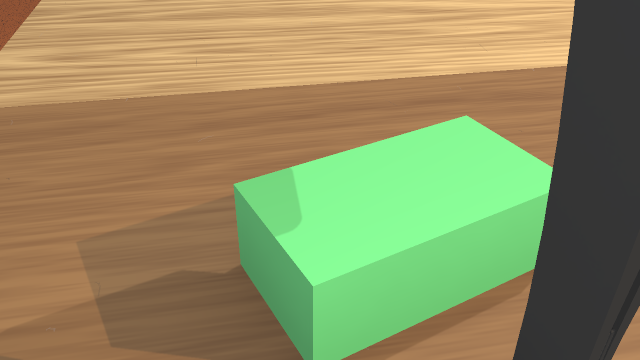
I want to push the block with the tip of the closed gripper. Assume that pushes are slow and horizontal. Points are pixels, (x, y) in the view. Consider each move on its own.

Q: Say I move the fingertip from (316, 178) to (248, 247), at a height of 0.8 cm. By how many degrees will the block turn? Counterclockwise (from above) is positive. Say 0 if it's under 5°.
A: 11

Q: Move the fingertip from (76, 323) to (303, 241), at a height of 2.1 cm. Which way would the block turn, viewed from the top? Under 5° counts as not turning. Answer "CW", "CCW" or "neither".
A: neither
